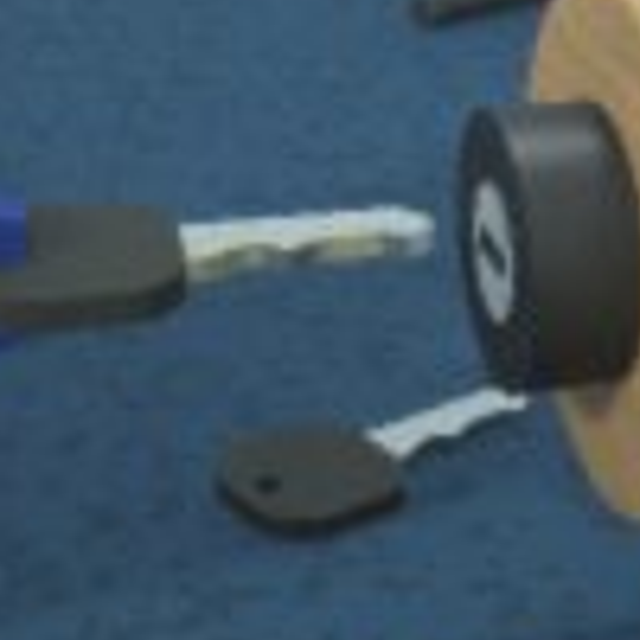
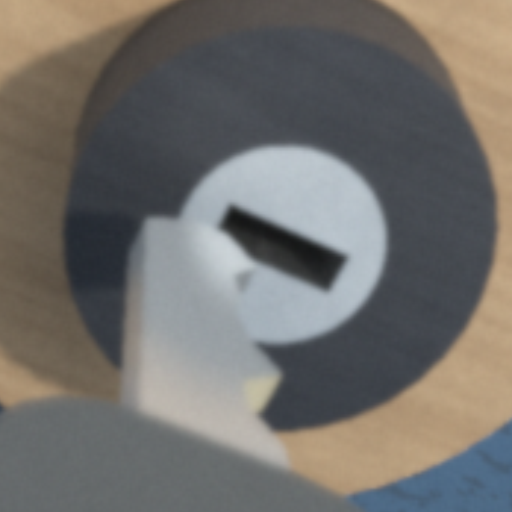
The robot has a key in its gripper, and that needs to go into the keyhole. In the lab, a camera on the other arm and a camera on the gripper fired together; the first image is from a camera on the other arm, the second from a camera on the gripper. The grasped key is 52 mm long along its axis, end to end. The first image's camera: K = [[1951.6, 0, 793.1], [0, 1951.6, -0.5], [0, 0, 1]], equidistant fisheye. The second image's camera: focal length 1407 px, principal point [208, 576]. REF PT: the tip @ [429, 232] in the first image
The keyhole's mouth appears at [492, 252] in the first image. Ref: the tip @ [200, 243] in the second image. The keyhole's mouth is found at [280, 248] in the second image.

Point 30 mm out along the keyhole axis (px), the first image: [214, 278]
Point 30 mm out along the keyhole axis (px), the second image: [312, 488]
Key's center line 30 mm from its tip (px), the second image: [209, 503]
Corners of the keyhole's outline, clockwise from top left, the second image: [229, 202], [350, 255], [328, 293], [209, 241]
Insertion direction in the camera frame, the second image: [-0.02, -0.62, 0.79]
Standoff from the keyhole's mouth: 5 mm
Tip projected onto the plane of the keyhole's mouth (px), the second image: [199, 210]
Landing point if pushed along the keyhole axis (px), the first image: [477, 227]

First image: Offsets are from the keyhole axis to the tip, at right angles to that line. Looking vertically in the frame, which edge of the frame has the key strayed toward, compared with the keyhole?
The top edge

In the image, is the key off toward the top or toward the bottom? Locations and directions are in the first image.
Top

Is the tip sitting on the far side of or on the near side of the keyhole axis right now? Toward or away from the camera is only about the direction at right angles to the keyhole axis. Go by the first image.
Far side
